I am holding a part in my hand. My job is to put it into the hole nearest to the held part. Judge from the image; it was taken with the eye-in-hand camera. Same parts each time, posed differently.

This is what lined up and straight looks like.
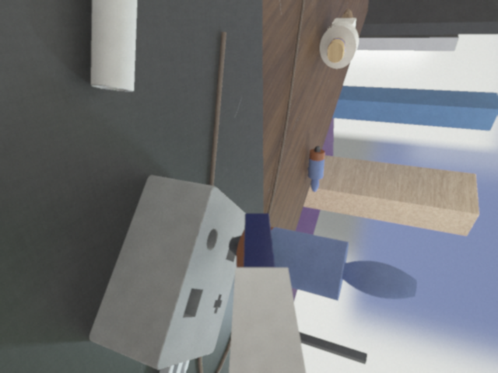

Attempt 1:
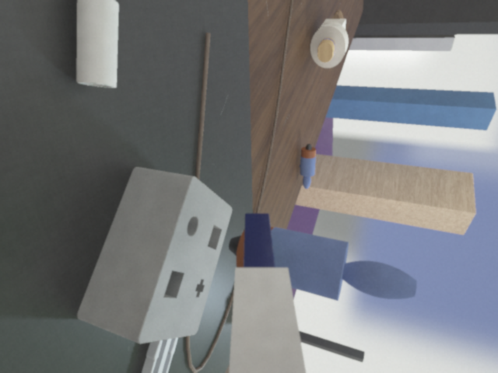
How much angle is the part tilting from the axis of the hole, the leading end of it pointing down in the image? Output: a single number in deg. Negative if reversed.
-0.1

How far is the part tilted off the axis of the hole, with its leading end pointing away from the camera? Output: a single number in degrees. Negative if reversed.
-0.1
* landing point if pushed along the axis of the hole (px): (185, 232)

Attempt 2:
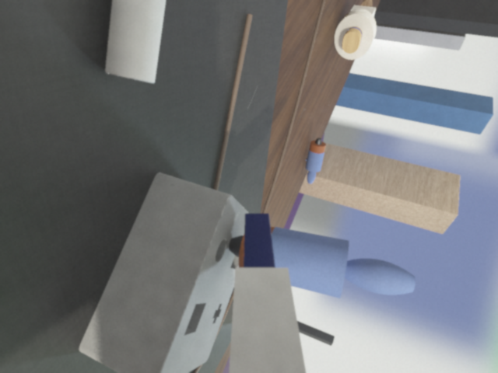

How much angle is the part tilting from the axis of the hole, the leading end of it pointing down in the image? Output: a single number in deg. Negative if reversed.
+7.3

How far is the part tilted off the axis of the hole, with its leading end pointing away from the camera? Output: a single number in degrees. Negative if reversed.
-0.3
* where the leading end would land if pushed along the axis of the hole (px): (229, 243)

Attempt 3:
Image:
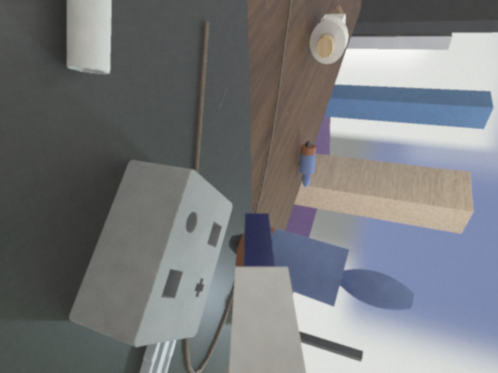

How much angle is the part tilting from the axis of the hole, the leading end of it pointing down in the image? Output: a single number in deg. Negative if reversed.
-4.8

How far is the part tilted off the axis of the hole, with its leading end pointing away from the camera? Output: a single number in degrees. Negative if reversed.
-1.7
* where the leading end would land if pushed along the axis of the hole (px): (191, 232)

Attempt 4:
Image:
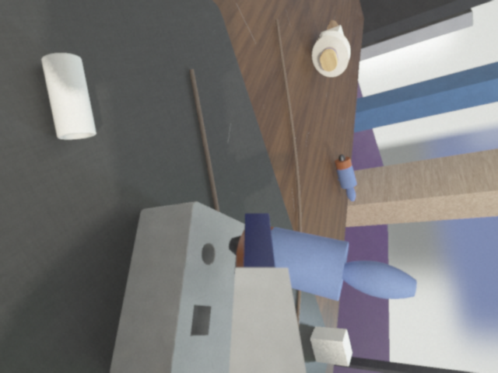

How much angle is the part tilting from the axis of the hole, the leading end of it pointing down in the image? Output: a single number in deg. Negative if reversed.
-15.1

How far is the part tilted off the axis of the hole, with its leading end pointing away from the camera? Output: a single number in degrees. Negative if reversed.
-12.0
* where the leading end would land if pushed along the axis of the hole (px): (209, 245)

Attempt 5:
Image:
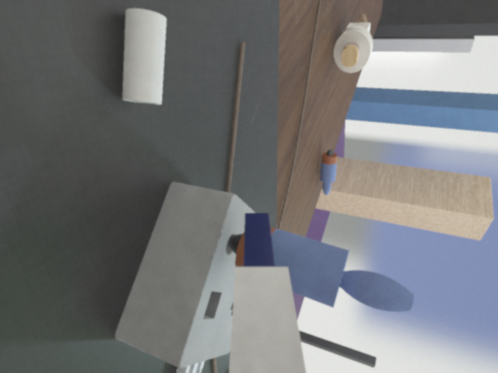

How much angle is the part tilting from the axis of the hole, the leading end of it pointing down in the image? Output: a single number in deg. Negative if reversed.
-3.9

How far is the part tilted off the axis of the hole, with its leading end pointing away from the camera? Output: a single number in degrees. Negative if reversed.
-2.9
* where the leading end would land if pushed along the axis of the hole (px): (224, 239)

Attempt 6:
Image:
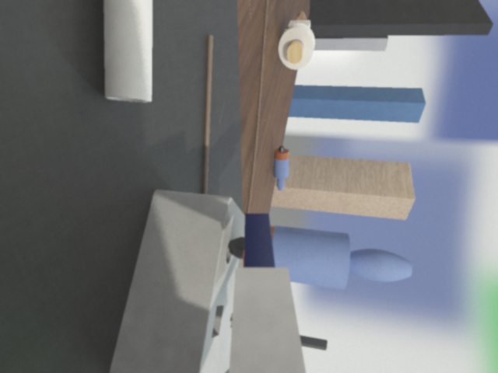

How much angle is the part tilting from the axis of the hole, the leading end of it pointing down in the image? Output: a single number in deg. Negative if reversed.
+0.3

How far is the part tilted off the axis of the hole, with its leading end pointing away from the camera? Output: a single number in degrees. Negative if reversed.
-3.8
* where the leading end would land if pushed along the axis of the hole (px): (229, 246)

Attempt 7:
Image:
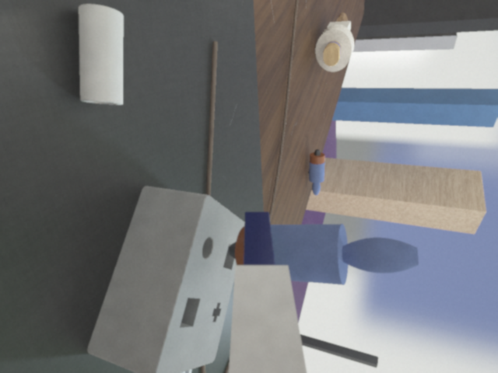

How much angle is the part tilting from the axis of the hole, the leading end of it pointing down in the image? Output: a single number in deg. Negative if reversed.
+8.6

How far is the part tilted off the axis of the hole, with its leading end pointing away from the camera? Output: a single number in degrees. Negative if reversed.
+6.1
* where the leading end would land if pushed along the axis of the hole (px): (210, 245)
